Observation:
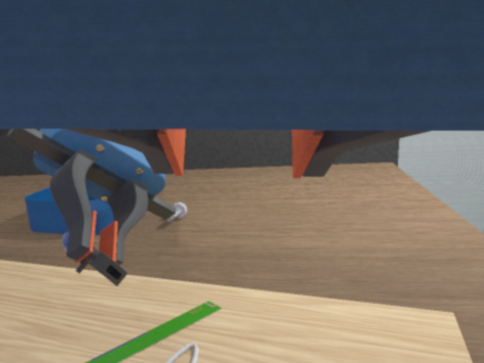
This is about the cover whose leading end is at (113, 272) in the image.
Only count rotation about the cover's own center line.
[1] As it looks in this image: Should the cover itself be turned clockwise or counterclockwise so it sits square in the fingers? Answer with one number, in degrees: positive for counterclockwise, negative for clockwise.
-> 16
